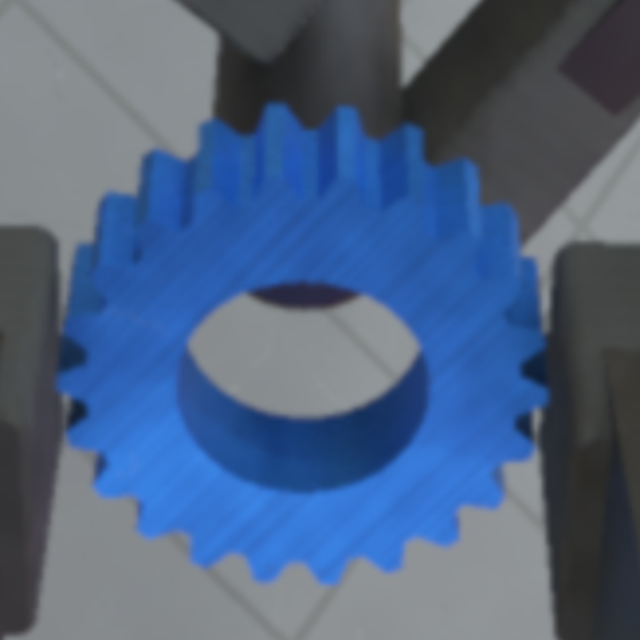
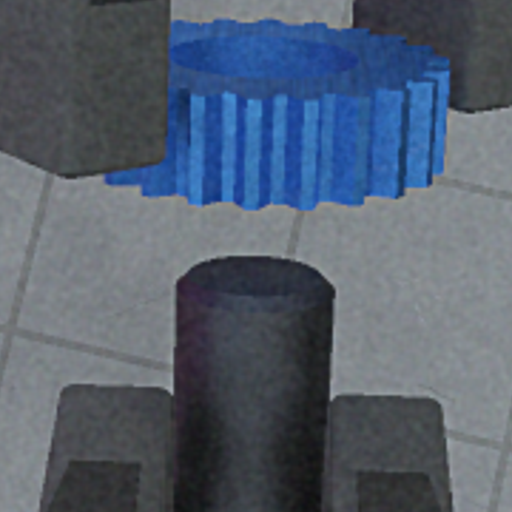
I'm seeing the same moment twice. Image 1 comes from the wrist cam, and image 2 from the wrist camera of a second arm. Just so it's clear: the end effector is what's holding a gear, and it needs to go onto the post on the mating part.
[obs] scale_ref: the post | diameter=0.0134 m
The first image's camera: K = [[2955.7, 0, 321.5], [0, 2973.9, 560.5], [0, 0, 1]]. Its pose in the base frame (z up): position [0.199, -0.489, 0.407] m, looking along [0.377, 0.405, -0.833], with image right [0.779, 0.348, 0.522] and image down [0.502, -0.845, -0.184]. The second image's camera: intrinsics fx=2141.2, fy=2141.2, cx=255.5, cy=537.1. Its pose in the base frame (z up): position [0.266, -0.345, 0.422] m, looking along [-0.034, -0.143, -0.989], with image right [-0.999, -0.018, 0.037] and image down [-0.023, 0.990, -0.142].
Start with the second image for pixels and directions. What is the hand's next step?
It's lined up and straight, so slide it straight on.

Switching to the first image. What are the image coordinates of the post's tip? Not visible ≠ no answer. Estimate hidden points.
(304, 233)

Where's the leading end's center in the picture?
(304, 315)

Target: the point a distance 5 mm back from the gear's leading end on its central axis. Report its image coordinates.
(303, 359)

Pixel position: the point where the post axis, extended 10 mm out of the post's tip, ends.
(301, 317)

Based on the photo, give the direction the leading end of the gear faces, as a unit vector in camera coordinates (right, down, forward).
[0.00, -0.61, 0.79]

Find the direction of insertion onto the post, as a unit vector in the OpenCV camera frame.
[0.01, -0.61, 0.79]

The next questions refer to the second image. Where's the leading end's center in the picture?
(259, 158)

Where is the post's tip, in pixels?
(255, 275)

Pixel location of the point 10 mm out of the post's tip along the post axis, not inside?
(260, 158)

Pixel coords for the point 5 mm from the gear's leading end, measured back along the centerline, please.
(261, 97)

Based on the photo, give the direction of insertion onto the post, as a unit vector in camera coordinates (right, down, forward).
[-0.04, 0.91, 0.41]

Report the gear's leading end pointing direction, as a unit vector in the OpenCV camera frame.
[-0.03, 0.91, 0.42]

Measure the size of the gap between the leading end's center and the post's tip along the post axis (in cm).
1.00 cm

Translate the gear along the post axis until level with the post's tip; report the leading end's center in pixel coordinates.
(255, 276)

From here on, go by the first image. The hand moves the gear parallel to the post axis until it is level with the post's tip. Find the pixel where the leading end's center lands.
(306, 231)

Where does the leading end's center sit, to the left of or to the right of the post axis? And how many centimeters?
Right, 0.01 cm
